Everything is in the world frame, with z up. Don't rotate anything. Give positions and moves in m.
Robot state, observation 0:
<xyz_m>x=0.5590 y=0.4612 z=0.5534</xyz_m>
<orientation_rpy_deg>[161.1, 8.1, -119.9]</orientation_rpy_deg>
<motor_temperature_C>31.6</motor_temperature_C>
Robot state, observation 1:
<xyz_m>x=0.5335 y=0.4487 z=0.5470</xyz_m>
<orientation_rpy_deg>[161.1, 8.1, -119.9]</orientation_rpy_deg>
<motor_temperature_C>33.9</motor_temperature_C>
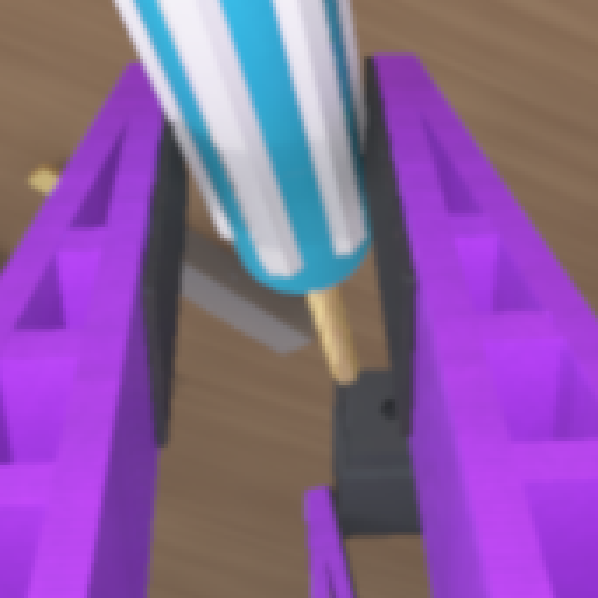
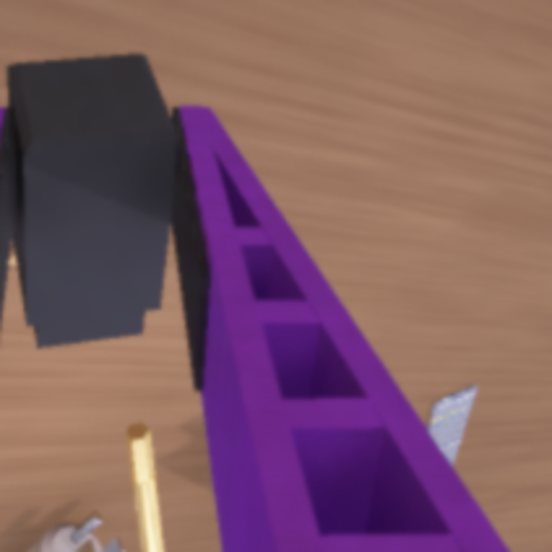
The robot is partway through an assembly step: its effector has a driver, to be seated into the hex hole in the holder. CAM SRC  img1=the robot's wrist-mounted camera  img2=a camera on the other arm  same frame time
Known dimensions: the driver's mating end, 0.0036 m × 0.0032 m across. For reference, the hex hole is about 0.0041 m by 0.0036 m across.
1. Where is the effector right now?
x=0.5335 y=0.4487 z=0.5470
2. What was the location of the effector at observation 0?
x=0.5590 y=0.4612 z=0.5534
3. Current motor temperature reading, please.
33.9 C
